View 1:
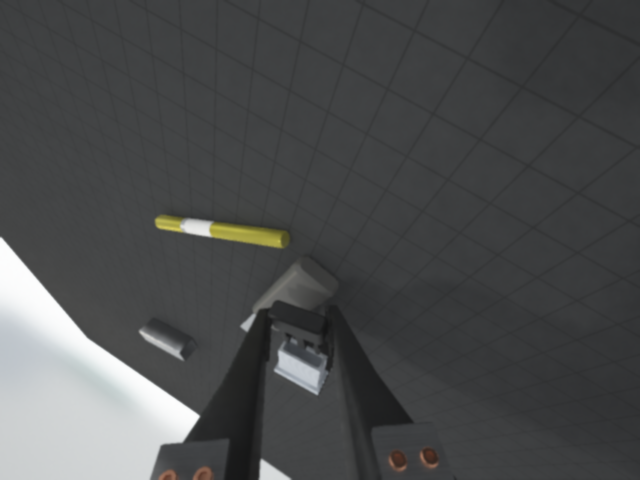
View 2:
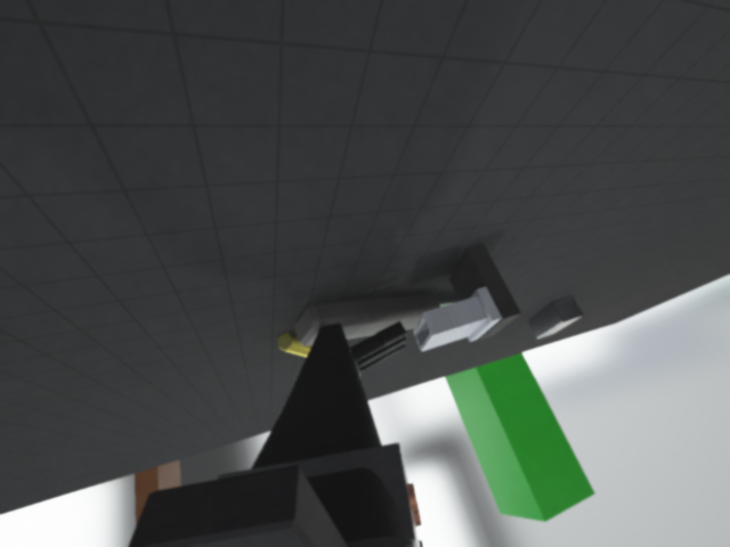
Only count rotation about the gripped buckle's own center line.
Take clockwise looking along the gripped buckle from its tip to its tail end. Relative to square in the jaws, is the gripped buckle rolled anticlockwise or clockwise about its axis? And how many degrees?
anticlockwise, 25 degrees

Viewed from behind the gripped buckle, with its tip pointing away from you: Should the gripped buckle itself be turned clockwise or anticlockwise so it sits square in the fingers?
anticlockwise

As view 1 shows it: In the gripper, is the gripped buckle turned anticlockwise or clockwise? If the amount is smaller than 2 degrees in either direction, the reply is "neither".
clockwise

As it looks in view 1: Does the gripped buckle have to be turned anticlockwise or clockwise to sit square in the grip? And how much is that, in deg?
anticlockwise, 25 degrees
